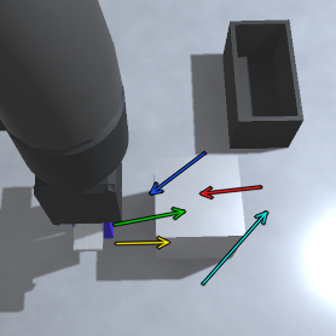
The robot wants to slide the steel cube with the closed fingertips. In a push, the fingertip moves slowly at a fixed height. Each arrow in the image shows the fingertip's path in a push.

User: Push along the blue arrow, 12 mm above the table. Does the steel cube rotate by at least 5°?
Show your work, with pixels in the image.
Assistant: The push goes from (204, 153) to (151, 193).
In the image, it goes mostly left.
The center of mass is at (194, 210). Projected to the push's height, it's at (192, 218).
The push's line passes above the center of mass.
Pushing left, above the center of mass, turns it counterclockwise.
Answer: Yes
